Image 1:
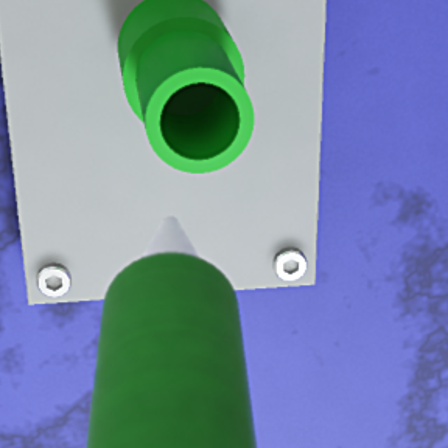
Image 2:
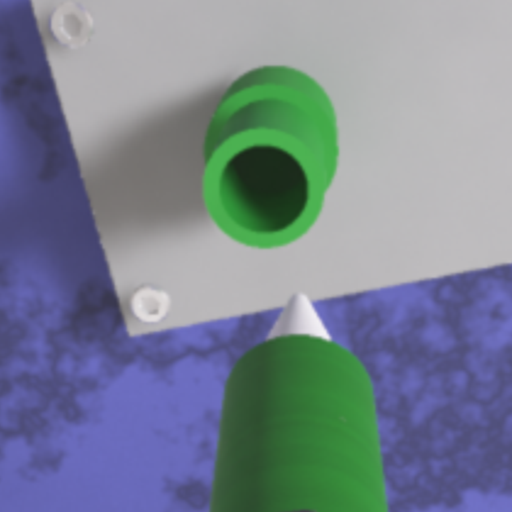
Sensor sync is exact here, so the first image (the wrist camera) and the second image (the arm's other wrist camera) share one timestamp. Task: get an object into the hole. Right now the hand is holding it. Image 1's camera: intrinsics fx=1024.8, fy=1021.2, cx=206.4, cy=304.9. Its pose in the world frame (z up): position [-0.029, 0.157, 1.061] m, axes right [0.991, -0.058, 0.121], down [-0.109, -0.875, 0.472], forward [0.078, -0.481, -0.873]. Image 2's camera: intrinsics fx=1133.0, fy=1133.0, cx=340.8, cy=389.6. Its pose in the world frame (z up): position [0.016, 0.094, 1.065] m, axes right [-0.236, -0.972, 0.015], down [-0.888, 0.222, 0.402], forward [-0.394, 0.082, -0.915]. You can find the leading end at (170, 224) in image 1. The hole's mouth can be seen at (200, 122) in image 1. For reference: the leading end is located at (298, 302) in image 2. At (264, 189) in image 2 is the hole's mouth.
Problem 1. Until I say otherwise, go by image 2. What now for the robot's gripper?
Swing the object's back end 5° toward the top of the picture, pivoting on its leading end. Move the object 5 mm to the left and 6 mm toward the top of the picture. Then guide it straight in.

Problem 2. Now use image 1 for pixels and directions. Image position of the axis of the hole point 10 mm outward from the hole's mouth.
(208, 145)

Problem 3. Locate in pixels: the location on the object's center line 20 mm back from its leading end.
(170, 303)

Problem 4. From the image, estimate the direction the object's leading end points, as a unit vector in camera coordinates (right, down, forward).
[-0.03, -0.48, 0.88]

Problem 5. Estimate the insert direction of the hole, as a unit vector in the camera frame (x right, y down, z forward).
[-0.12, -0.47, 0.87]

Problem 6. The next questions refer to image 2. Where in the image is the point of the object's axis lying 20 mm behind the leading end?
(298, 391)

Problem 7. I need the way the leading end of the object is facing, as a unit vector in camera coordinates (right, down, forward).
[-0.03, -0.48, 0.88]

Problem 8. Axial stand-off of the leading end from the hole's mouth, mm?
27 mm

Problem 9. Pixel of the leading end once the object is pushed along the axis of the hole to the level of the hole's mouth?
(302, 234)

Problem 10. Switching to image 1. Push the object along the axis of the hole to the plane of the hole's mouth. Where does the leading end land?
(153, 148)

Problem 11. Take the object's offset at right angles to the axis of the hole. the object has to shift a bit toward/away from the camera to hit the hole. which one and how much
toward, 2 mm

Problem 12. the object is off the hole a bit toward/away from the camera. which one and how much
away, 2 mm
